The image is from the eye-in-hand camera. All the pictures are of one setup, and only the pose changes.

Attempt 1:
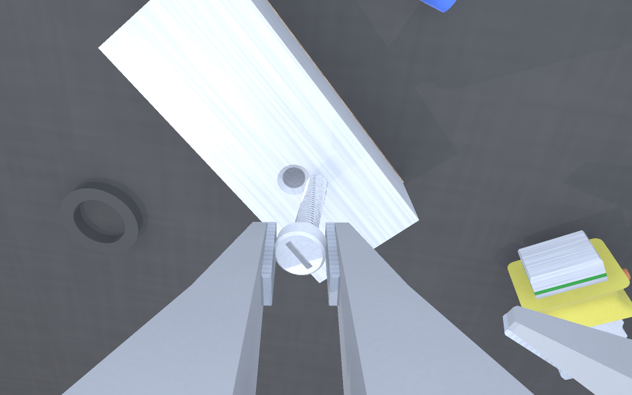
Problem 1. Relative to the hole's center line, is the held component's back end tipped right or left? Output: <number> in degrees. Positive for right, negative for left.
-8

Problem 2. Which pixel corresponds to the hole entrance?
(293, 179)

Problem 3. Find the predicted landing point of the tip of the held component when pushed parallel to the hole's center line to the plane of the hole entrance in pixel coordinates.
(317, 180)

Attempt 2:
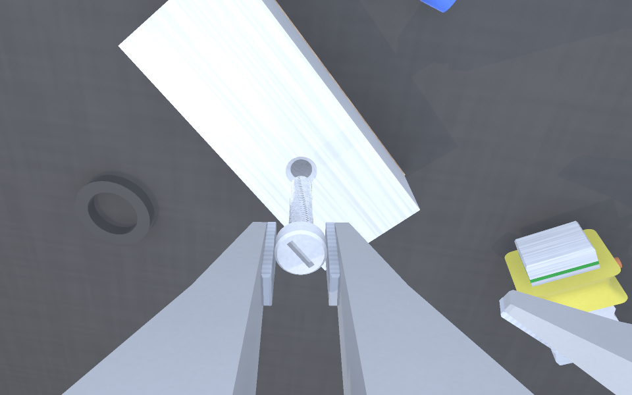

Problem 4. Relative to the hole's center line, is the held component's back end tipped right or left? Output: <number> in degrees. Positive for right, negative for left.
0

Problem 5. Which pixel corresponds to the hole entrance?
(301, 171)

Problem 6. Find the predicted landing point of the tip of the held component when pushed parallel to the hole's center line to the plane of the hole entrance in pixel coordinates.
(301, 171)

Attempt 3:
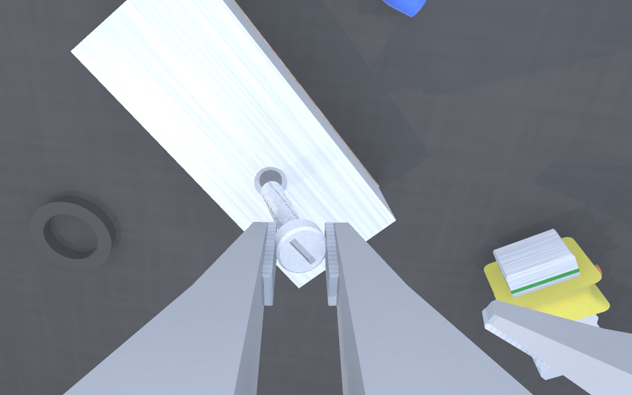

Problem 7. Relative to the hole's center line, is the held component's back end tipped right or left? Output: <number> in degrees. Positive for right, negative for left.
11

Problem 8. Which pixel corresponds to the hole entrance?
(270, 182)

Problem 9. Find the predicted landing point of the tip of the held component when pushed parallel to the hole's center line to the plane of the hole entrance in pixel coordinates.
(271, 187)

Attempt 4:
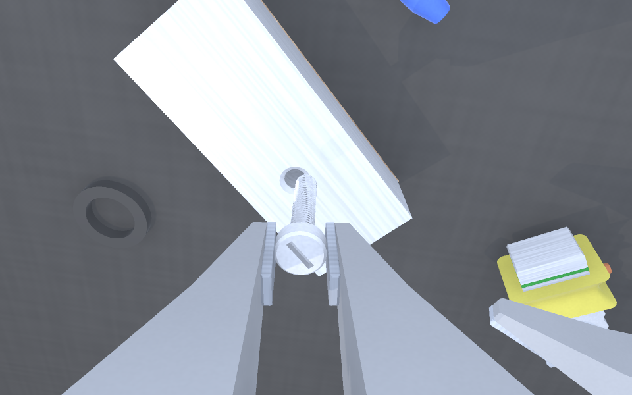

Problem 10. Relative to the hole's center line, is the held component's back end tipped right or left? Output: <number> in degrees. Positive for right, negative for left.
-2

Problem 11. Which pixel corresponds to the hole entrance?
(295, 180)

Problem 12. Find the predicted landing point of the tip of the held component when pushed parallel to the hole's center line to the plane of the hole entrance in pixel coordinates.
(305, 168)

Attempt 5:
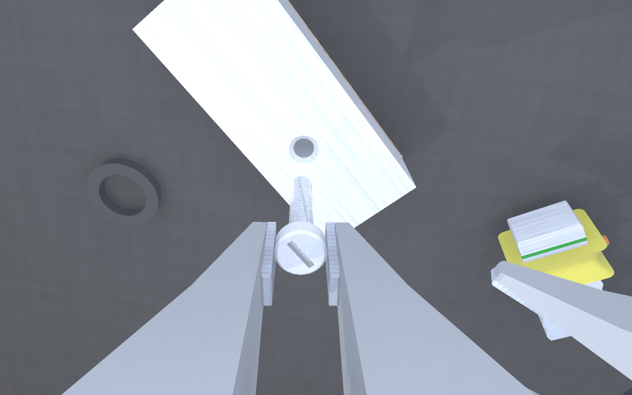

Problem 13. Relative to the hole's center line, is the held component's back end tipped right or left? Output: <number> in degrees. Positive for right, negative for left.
0

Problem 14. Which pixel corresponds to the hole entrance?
(303, 149)

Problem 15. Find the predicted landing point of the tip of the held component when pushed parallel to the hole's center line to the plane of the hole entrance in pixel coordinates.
(301, 157)

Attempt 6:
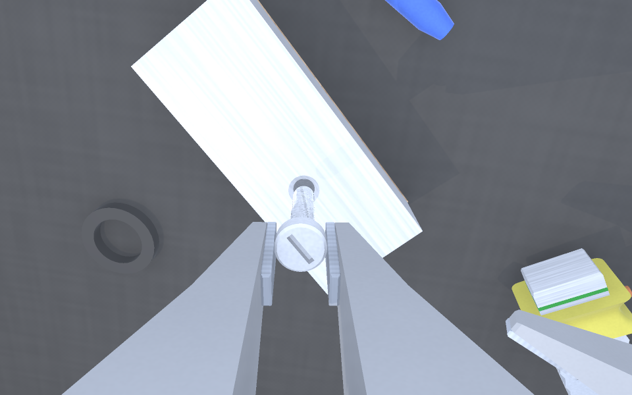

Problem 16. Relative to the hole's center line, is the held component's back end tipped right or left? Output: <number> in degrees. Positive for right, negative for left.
0

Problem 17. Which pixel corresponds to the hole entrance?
(303, 190)

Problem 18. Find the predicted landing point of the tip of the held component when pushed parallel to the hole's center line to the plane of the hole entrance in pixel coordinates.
(304, 185)

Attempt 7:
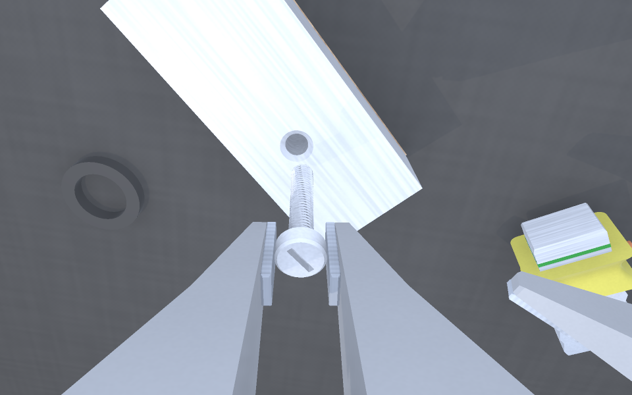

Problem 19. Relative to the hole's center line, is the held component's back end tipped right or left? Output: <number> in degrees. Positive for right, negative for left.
0

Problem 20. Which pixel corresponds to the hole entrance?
(296, 146)

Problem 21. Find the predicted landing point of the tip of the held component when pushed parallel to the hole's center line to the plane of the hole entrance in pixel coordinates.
(302, 165)
